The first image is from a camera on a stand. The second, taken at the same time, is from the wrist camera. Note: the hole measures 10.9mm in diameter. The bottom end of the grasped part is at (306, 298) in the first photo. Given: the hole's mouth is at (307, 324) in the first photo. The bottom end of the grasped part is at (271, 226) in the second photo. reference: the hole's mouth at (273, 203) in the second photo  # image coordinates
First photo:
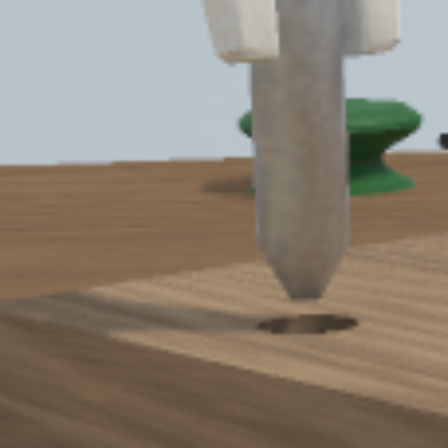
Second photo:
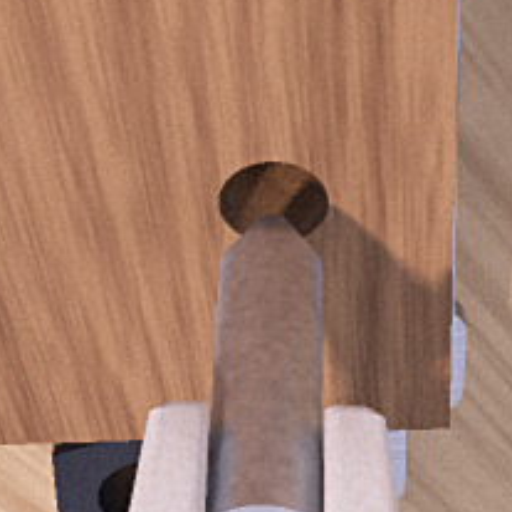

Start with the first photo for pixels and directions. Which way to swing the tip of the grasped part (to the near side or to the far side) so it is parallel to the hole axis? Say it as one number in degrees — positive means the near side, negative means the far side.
0

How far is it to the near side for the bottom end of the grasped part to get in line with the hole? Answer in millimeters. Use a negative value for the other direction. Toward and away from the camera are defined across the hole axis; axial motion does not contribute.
0

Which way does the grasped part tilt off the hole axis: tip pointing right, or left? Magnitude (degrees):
0 degrees

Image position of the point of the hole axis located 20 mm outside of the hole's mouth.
(301, 137)

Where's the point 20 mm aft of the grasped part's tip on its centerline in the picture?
(298, 110)

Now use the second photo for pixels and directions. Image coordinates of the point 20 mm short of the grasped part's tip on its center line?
(267, 386)

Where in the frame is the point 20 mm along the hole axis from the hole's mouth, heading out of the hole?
(269, 359)

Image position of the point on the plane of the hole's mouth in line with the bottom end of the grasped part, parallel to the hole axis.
(272, 206)

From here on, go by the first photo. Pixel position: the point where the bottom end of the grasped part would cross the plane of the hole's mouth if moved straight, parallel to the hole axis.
(307, 323)
